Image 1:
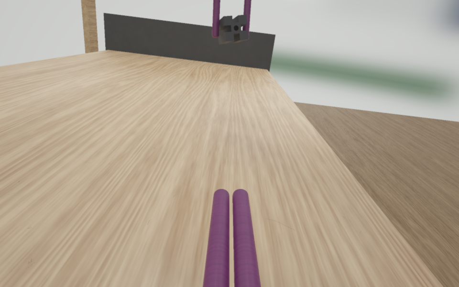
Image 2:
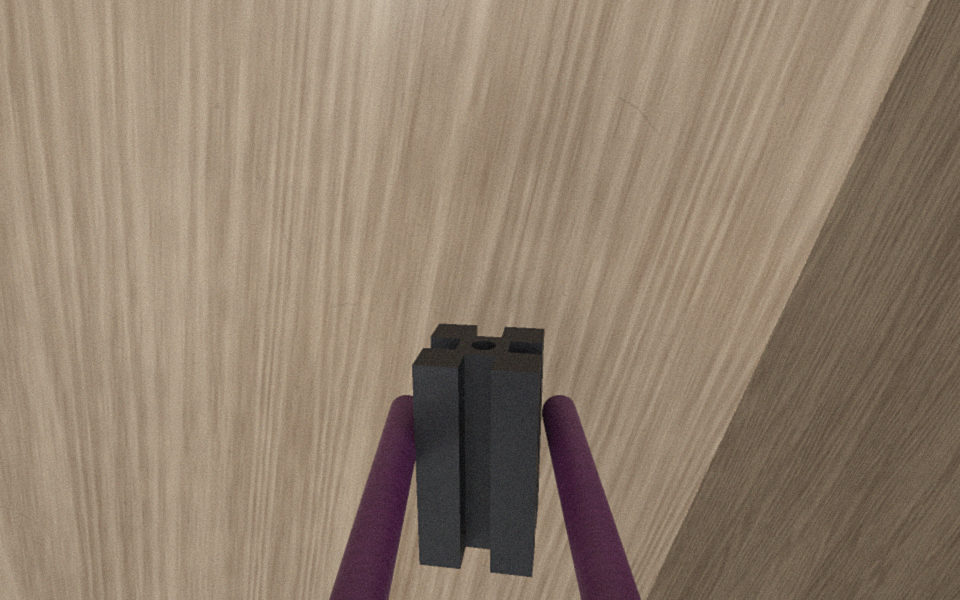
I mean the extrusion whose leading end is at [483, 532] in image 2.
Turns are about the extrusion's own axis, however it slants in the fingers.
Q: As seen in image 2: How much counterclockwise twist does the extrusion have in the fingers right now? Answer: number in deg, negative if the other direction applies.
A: -9

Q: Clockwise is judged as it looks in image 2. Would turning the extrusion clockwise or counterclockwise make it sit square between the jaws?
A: Counterclockwise

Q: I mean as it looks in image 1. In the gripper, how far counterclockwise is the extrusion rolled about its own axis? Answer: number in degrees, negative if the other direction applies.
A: 9
